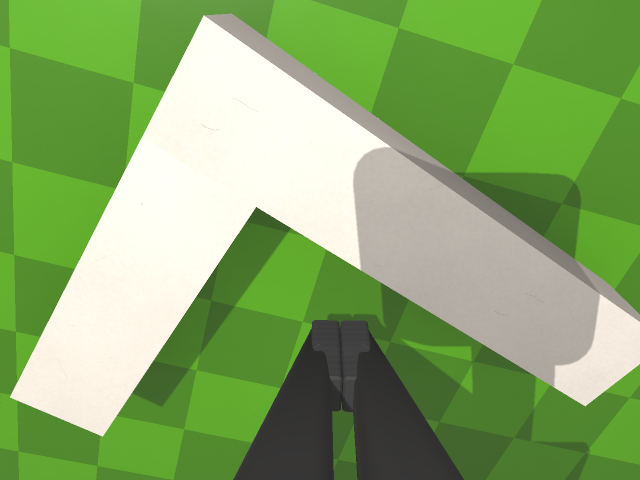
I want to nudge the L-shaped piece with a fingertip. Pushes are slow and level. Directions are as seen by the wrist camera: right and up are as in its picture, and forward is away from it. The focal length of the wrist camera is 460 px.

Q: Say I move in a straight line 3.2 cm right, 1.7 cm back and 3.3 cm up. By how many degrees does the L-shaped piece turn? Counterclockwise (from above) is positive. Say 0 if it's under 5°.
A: 23

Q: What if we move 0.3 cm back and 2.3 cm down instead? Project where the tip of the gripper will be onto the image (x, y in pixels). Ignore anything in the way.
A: (339, 430)

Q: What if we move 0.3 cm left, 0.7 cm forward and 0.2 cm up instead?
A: (327, 321)

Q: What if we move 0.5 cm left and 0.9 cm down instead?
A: (317, 371)

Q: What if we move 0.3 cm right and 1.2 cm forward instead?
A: (347, 326)

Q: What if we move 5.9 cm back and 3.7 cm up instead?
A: (359, 137)
